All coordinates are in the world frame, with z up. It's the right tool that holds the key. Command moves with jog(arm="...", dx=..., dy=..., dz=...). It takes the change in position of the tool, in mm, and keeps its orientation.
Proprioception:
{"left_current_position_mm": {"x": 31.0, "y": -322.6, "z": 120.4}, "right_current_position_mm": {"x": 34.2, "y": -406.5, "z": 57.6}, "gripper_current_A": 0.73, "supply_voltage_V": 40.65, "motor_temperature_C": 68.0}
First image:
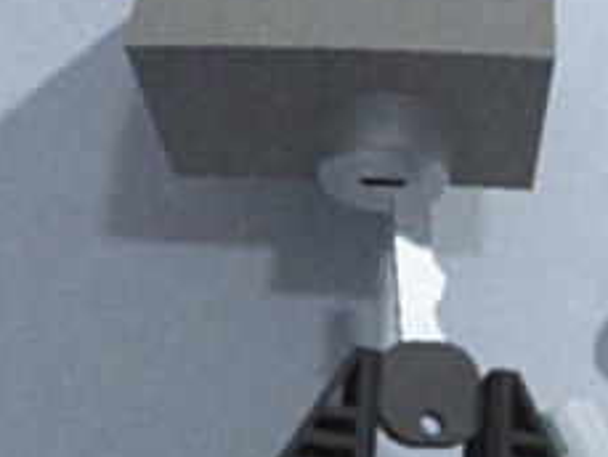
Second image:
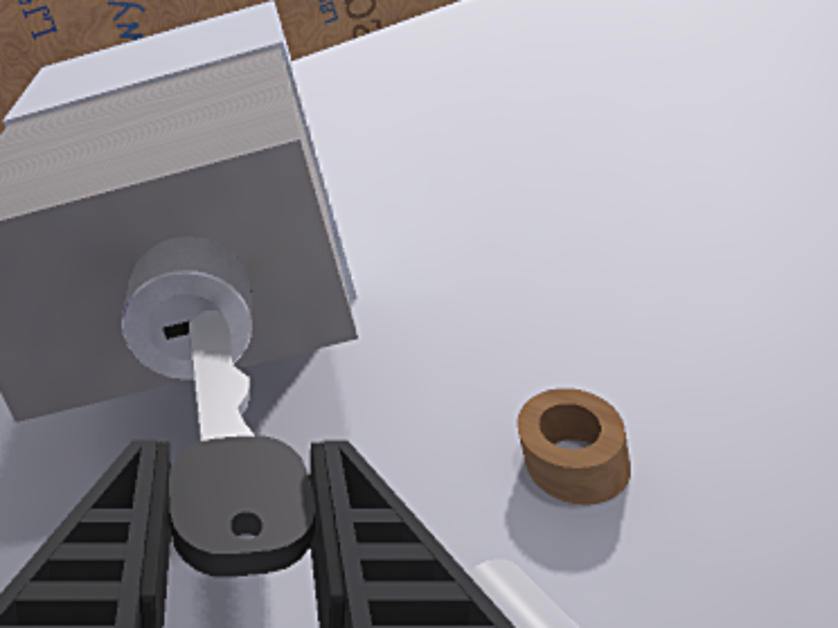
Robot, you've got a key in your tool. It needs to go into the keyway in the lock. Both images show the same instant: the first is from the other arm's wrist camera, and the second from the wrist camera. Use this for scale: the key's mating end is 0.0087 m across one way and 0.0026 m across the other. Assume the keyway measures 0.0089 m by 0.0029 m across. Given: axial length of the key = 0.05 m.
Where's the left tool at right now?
{"x": 31.0, "y": -322.6, "z": 120.4}
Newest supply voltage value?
40.65 V
